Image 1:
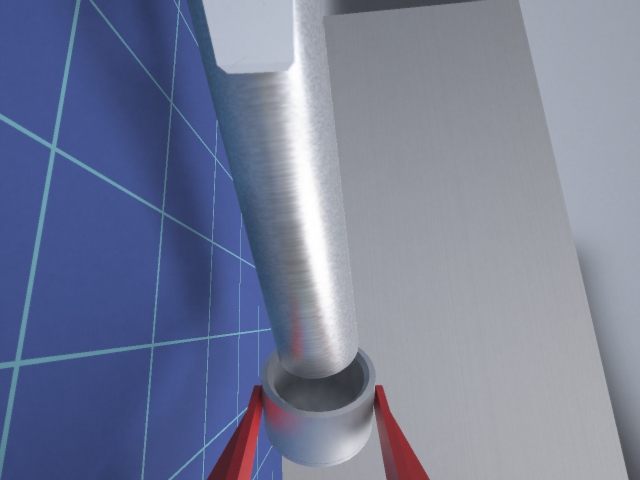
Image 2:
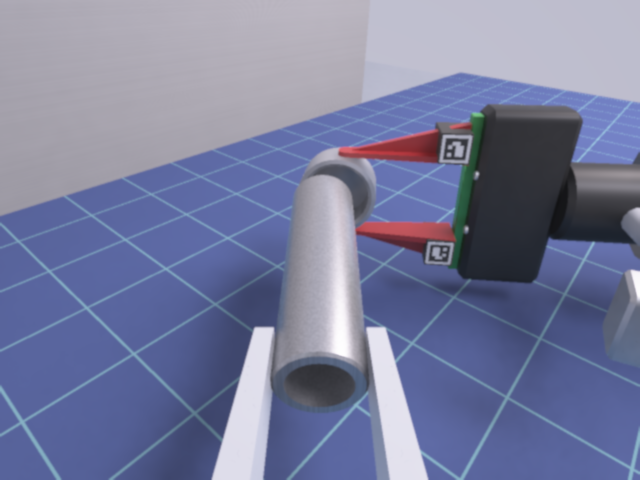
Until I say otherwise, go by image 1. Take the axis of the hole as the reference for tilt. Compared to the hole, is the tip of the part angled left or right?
Right.

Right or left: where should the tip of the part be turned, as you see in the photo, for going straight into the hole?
left

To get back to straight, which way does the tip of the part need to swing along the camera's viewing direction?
Toward the camera

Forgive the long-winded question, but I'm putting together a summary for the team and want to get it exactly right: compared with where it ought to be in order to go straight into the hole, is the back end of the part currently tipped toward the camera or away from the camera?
Toward

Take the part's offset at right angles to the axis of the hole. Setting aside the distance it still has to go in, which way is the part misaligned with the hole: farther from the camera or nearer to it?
Farther

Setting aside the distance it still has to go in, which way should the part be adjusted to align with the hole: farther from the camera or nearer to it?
Nearer
